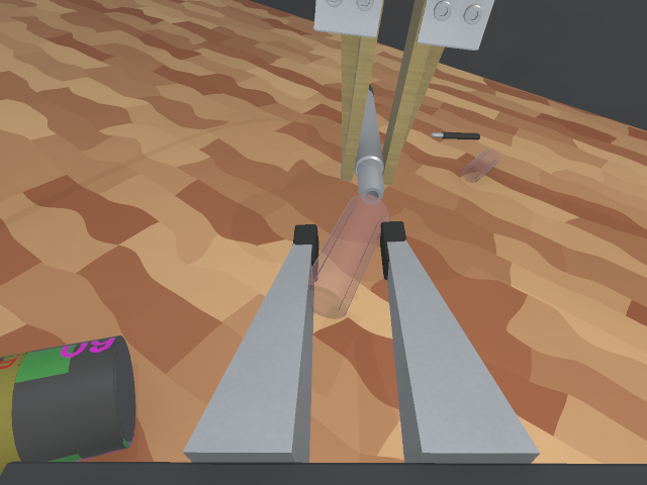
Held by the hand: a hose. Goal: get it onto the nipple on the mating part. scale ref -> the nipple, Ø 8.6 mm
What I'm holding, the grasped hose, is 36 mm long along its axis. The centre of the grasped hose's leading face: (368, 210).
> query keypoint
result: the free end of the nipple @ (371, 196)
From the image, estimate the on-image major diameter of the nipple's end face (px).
21 px
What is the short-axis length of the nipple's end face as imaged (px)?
16 px
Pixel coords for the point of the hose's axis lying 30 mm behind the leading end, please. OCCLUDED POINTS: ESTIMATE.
(332, 283)
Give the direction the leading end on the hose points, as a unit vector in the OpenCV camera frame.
[0.39, -0.68, 0.63]
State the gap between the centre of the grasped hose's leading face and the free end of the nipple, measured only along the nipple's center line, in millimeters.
6.7 mm
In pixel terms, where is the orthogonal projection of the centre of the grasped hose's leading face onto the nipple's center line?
(373, 210)
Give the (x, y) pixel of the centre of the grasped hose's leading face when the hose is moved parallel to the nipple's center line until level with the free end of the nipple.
(367, 196)
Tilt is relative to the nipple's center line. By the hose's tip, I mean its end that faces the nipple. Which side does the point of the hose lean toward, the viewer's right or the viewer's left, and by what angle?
The viewer's right, 21°
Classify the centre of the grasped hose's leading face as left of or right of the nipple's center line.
left
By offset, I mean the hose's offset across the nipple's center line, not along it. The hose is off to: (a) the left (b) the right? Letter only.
a
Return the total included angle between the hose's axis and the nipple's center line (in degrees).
21 deg
